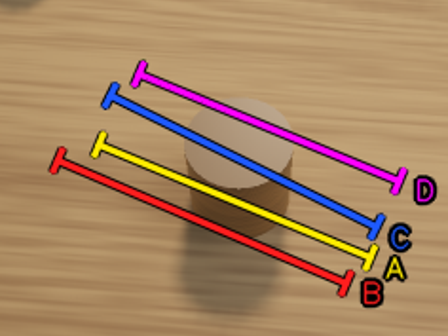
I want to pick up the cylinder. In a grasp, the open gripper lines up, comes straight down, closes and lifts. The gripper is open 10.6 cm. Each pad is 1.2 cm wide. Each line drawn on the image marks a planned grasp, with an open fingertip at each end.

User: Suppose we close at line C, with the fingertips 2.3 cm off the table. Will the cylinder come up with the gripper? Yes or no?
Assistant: Yes
